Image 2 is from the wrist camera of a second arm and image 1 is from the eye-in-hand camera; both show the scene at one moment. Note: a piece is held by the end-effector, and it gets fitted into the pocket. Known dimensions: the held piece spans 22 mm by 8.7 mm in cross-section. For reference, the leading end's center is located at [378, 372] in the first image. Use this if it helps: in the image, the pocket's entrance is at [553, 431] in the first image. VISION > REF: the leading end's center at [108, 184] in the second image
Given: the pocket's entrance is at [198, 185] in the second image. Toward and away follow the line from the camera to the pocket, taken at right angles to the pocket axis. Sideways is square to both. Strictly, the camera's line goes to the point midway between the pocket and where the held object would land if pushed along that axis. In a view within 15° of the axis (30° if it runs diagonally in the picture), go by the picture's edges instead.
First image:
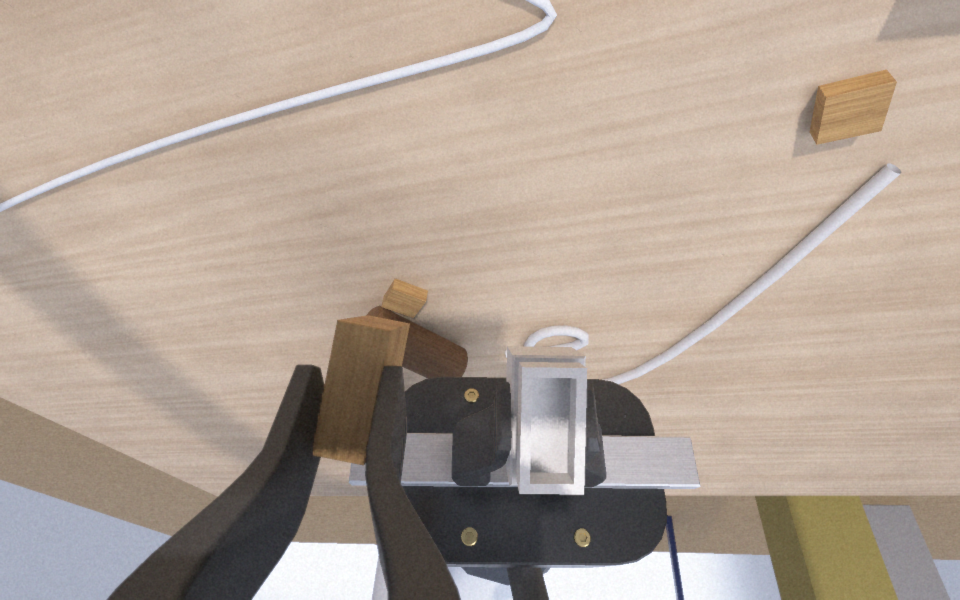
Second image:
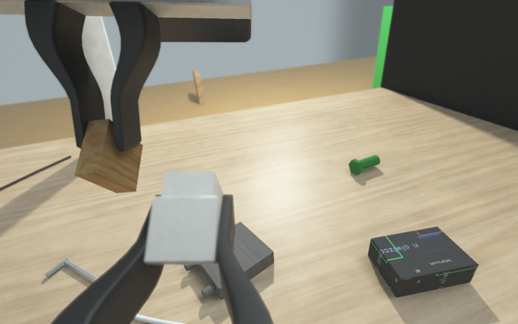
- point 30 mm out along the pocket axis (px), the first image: [586, 489]
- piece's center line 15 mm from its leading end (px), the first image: [360, 385]
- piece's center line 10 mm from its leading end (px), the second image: [112, 159]
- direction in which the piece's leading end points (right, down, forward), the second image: [0.04, 0.92, -0.39]
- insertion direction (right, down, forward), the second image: [0.01, 0.93, -0.37]
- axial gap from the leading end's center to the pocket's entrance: 4.2 mm
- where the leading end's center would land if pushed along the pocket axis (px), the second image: [105, 195]
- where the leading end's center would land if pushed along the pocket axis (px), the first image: [382, 369]

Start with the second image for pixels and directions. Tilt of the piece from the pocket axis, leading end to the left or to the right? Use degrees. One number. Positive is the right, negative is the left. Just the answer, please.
0.8

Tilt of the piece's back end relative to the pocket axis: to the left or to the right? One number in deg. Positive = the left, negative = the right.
0.8

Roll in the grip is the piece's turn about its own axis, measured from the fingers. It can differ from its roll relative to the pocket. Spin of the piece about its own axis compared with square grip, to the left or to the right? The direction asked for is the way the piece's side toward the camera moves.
left

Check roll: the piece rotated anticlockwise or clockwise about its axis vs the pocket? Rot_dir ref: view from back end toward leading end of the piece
clockwise

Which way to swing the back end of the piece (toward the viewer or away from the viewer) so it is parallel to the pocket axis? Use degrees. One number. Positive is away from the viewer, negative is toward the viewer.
-2.0

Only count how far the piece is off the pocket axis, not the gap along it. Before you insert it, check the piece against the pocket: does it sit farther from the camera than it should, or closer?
Farther

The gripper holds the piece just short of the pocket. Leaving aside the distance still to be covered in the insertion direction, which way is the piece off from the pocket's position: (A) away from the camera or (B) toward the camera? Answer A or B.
A

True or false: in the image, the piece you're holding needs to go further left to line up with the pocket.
False

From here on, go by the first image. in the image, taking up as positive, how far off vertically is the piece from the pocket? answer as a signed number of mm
+13.4 mm
